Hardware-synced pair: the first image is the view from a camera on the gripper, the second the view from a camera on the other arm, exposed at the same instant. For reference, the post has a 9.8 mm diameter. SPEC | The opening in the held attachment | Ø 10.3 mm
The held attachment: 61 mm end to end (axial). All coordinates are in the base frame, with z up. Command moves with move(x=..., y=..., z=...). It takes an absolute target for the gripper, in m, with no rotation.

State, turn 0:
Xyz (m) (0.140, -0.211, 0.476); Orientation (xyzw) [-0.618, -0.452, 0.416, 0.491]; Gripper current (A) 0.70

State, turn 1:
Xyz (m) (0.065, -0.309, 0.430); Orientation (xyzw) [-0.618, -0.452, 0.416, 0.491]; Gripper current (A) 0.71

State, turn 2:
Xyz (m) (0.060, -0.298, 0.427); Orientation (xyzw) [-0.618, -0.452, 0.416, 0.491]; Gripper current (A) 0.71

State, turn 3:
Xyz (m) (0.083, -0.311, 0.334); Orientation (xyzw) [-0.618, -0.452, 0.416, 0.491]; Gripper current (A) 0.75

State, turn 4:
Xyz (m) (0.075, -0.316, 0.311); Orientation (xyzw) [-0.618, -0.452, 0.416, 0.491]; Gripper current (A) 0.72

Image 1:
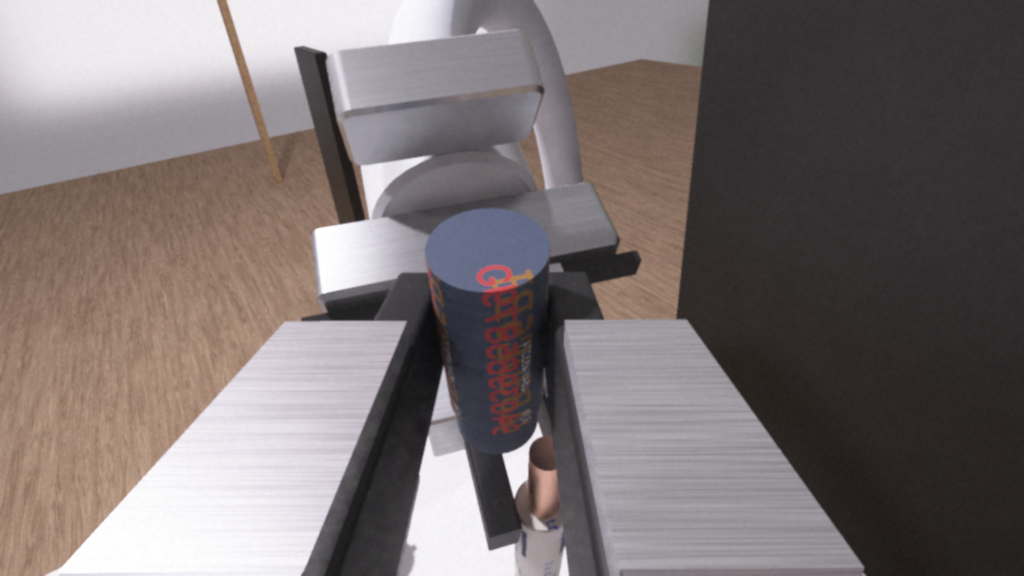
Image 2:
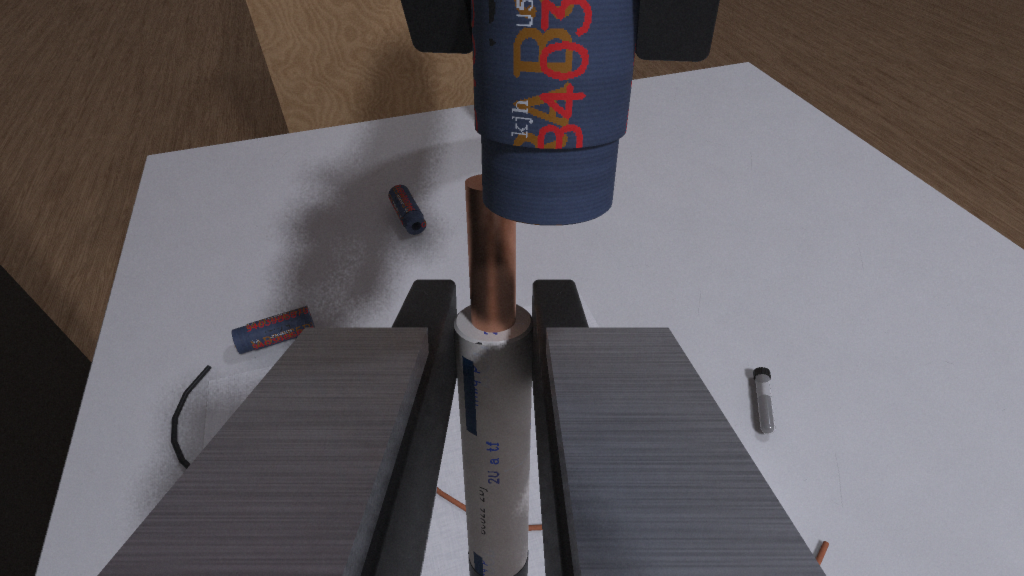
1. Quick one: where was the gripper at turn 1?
(0.065, -0.309, 0.430)

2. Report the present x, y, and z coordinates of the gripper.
(0.075, -0.316, 0.311)
